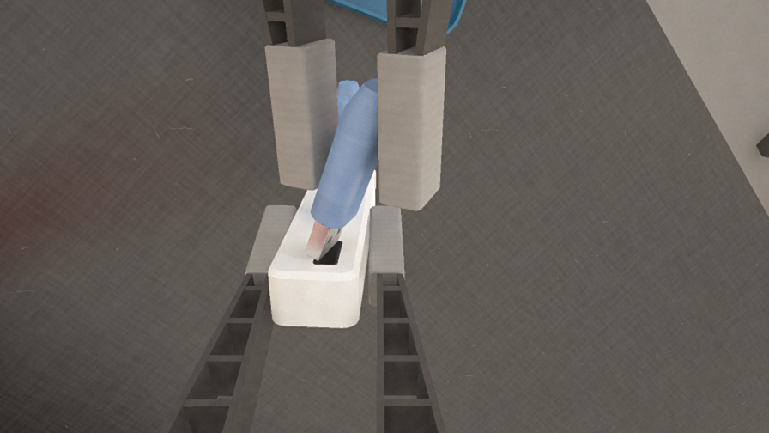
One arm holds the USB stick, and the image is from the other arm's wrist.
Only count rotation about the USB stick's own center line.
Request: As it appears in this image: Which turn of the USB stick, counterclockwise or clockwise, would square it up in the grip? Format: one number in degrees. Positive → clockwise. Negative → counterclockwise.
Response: 3
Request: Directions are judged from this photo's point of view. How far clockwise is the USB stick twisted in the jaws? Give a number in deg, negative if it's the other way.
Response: -3
